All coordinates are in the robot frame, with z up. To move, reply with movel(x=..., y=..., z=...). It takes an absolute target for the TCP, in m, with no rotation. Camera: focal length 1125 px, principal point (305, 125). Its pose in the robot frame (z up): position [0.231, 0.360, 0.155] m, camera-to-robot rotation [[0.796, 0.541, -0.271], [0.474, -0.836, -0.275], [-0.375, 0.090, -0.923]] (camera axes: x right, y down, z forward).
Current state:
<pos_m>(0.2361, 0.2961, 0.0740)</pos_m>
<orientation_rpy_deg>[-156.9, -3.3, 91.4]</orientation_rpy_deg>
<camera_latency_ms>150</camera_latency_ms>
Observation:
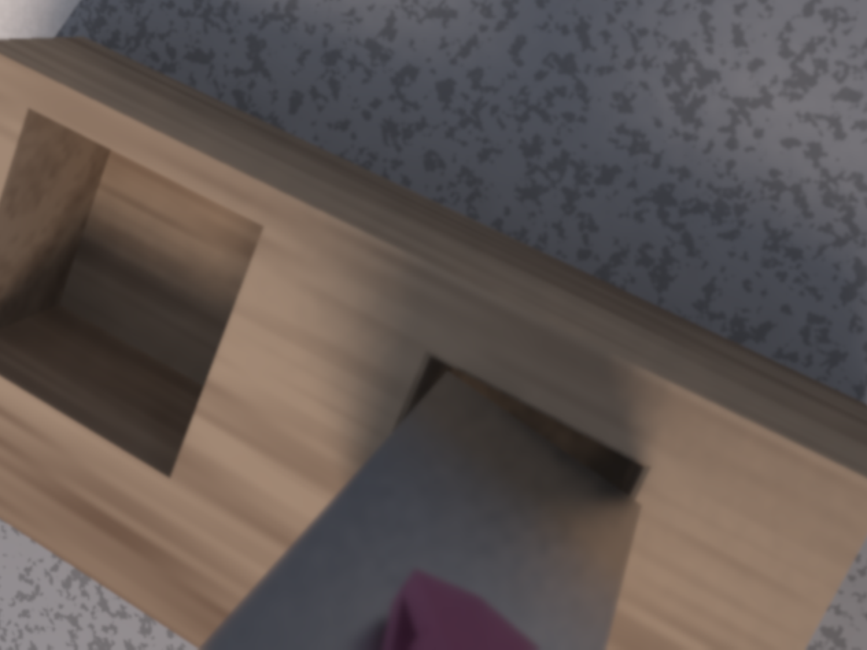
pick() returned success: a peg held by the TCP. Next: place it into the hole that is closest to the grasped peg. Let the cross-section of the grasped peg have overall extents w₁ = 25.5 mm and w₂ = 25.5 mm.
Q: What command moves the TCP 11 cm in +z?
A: movel(x=0.2361, y=0.2961, z=0.1840)
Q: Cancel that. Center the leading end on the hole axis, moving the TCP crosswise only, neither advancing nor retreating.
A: movel(x=0.2357, y=0.2965, z=0.0740)
